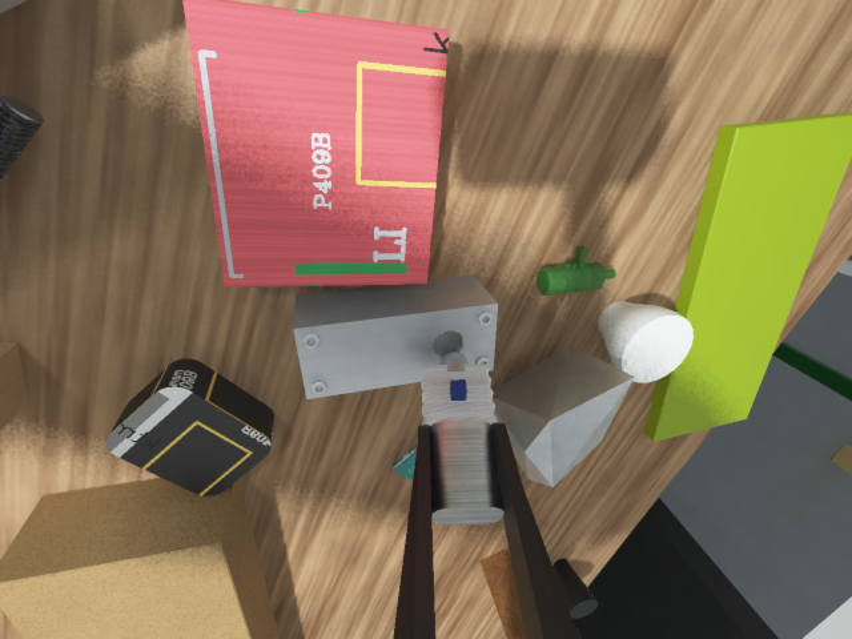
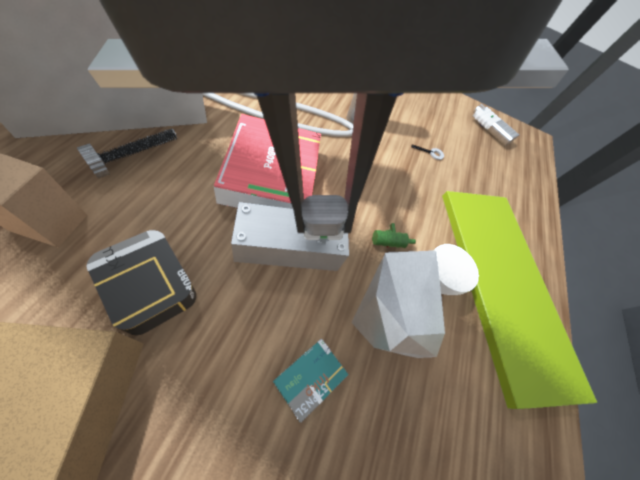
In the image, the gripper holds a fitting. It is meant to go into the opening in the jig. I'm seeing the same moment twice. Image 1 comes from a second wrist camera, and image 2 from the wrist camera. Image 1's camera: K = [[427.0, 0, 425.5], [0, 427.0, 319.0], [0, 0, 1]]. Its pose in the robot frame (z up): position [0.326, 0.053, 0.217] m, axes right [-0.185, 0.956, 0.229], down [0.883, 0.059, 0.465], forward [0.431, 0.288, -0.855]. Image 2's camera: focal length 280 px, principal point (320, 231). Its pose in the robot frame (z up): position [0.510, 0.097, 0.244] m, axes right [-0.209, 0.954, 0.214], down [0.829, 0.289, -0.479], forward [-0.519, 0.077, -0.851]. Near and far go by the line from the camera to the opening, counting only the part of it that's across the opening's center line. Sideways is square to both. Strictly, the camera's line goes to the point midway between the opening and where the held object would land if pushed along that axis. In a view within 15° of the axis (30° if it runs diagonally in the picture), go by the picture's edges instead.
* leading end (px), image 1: (454, 360)
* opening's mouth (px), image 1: (448, 345)
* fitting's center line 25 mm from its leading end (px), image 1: (458, 415)
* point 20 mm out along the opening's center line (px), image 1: (463, 373)
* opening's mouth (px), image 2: (320, 232)
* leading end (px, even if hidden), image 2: (323, 234)
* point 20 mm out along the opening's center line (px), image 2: (327, 217)
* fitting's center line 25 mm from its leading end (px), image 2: (323, 226)
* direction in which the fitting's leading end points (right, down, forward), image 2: [0.00, 0.21, 0.98]
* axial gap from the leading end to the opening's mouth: 4.8 mm
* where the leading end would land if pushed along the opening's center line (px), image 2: (321, 237)
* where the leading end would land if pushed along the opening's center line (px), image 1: (450, 354)
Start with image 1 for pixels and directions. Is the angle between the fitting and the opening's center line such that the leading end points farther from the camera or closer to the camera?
closer
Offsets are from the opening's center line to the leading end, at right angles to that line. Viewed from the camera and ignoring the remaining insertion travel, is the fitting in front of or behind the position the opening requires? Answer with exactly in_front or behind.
behind
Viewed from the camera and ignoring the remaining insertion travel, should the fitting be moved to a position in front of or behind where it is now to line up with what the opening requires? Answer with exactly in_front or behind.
in_front
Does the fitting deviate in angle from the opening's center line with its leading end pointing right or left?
right
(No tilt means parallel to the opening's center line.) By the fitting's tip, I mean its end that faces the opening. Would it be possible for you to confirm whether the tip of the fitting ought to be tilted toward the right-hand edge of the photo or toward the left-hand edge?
It ought to be tilted toward the left-hand edge.
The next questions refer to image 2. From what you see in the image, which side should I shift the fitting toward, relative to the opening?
The left
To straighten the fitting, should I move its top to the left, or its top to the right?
Top to the right
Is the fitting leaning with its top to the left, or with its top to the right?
Top to the left
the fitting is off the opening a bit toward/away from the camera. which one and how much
toward, 3.8 mm
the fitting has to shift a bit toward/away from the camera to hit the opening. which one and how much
away, 3.8 mm
